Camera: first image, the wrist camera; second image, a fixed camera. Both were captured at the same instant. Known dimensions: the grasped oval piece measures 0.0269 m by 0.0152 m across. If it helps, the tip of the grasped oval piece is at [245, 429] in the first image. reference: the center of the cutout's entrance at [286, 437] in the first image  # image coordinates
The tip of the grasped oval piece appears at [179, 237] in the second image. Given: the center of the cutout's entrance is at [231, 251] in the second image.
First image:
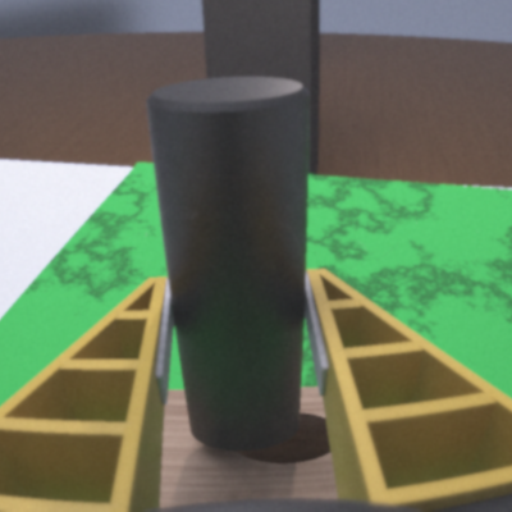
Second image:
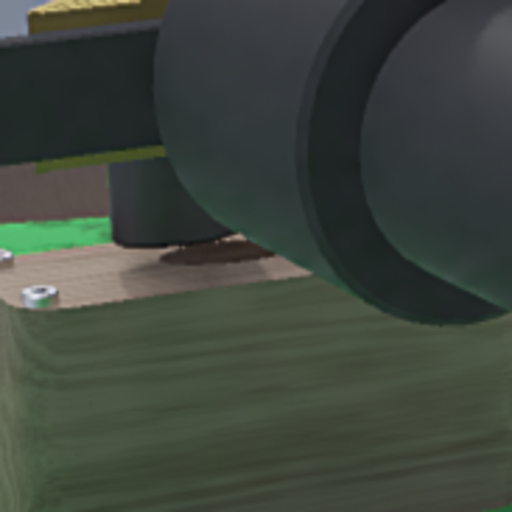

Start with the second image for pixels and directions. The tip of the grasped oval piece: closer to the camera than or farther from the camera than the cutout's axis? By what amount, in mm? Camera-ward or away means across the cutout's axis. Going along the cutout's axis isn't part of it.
Closer, 3 mm
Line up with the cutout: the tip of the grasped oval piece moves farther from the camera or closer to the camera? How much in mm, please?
Farther, 3 mm
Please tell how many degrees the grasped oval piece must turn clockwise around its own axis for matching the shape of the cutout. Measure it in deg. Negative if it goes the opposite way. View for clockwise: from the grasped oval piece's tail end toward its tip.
3
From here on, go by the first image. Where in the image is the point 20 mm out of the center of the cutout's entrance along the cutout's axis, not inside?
[287, 385]
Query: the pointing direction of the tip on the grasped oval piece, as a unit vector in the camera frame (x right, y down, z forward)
[0.05, 0.90, 0.44]
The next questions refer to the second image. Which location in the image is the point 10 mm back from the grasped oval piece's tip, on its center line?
[177, 183]
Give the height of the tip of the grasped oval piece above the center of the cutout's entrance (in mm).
4 mm
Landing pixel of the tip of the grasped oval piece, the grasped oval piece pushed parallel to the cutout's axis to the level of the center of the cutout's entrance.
[180, 258]
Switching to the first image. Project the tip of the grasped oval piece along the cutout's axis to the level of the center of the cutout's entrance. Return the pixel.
[245, 437]
